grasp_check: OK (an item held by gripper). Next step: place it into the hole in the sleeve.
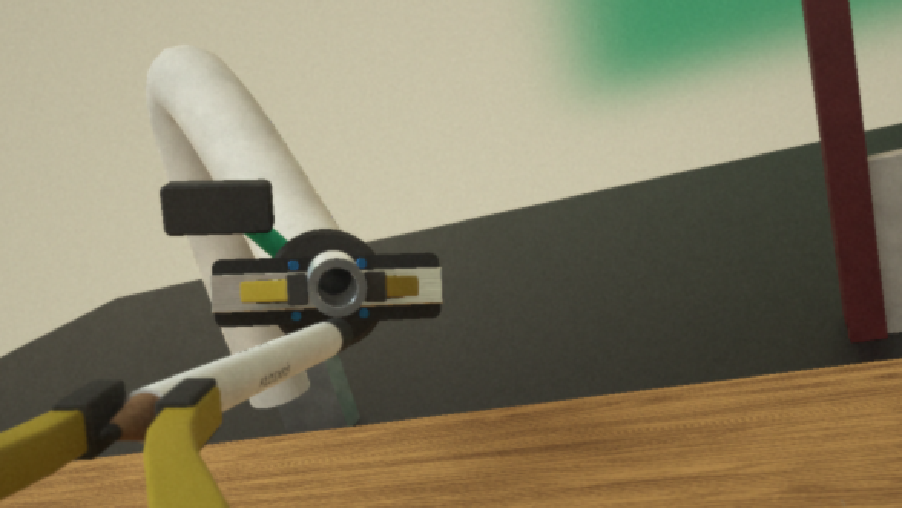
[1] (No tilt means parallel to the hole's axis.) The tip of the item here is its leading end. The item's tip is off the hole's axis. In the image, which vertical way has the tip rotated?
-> Down
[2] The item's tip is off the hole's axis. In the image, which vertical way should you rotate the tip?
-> Up
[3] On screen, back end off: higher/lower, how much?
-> Higher, 2°
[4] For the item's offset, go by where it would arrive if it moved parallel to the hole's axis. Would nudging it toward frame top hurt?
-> No
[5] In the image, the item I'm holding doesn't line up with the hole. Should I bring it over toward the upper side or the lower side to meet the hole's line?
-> upper
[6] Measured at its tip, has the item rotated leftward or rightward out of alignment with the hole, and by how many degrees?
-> Rightward, 20°
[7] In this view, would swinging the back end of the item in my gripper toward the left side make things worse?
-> Yes
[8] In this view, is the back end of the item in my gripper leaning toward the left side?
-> Yes
